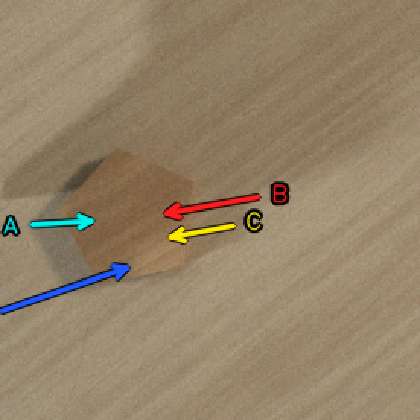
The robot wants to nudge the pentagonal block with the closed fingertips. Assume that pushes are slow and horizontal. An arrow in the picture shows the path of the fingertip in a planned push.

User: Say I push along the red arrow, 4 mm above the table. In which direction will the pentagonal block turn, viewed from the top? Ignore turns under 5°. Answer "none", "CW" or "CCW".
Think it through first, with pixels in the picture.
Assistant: The push goes from (257, 197) to (167, 213).
In the picture, it goes mostly left.
The center of mass is at (134, 217).
The push's line passes through the center of mass.
Pushing left, through the center of mass, slides it with almost no turn.
Answer: none
